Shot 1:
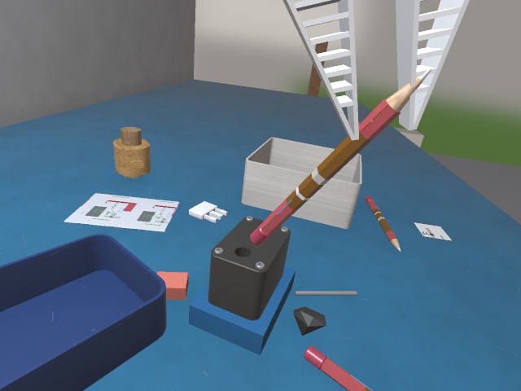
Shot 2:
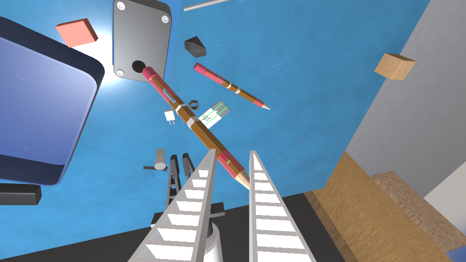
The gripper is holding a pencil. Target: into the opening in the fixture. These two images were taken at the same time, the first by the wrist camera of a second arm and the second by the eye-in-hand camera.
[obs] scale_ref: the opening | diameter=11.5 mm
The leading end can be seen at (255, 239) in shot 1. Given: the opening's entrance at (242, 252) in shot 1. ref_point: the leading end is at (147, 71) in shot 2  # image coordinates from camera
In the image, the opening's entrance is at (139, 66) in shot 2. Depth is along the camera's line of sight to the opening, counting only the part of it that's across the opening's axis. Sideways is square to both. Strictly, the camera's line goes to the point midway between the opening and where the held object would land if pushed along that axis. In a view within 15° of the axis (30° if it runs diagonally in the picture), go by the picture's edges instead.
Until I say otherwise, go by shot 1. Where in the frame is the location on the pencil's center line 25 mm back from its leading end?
(276, 219)

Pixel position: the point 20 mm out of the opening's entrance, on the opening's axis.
(245, 227)

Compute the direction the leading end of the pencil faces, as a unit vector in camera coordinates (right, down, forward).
[-0.53, 0.59, 0.60]

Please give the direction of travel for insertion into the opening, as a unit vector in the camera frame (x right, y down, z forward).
[-0.12, 0.90, 0.42]

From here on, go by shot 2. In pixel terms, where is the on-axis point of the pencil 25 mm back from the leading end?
(162, 88)

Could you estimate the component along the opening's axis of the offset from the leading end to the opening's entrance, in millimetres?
11

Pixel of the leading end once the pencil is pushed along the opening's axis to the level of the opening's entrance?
(148, 65)

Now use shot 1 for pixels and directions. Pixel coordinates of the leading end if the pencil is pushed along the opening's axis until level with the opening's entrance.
(253, 253)

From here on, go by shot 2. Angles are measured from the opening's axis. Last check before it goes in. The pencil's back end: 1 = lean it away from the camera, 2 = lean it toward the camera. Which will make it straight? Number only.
2

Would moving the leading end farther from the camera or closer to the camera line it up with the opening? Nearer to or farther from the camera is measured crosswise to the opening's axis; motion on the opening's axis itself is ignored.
Farther

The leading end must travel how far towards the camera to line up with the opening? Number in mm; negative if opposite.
-3

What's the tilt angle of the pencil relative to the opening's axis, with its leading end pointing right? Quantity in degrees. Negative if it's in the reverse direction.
-31
